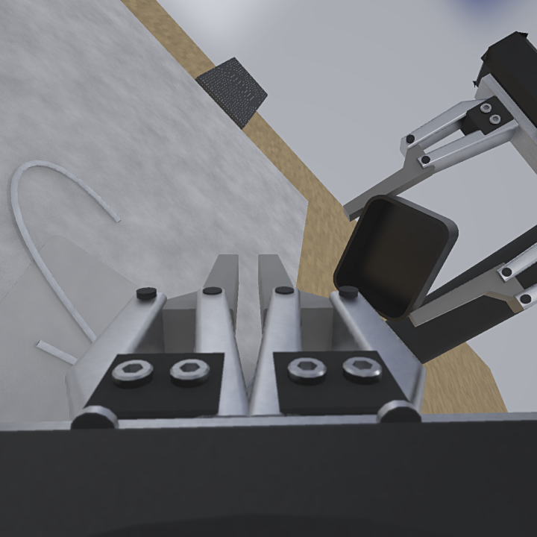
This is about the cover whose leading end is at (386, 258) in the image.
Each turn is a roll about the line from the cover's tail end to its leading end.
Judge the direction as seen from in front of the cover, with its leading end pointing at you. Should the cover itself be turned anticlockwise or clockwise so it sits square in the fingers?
Clockwise
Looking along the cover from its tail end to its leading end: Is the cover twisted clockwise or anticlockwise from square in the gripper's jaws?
Clockwise
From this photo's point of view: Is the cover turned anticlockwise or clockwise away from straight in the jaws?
Anticlockwise
